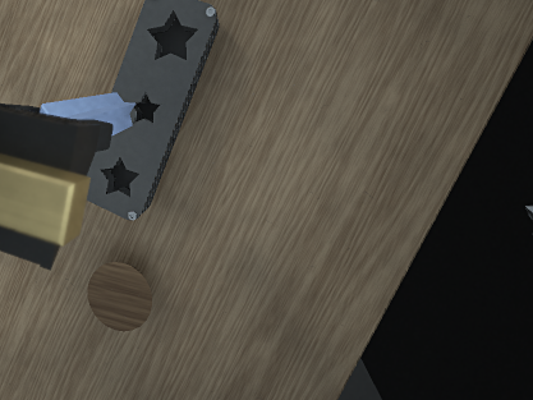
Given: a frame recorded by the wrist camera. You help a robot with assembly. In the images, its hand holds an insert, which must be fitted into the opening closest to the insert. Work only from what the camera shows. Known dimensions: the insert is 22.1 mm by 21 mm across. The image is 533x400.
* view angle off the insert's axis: 20 deg
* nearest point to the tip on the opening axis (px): [123, 107]
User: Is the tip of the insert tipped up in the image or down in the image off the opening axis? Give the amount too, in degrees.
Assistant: up, 7 deg
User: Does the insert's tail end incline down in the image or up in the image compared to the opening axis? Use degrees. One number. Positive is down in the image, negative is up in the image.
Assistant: 7
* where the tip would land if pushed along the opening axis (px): [142, 112]
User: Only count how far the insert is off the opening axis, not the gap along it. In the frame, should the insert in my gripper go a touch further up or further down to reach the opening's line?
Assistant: up
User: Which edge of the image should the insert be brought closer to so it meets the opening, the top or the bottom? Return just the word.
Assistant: top
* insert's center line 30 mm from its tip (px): [100, 117]
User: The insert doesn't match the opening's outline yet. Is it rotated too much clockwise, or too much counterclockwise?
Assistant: It's rotated too much counterclockwise.
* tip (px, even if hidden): [119, 111]
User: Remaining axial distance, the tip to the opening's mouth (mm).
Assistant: Hard to tell at this size: roughly 42 to 69 mm. A closer look would settle it.
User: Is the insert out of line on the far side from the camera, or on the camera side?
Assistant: On the far side from the camera, 1.9 mm.
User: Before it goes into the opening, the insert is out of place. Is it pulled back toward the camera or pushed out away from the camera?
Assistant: Pushed out
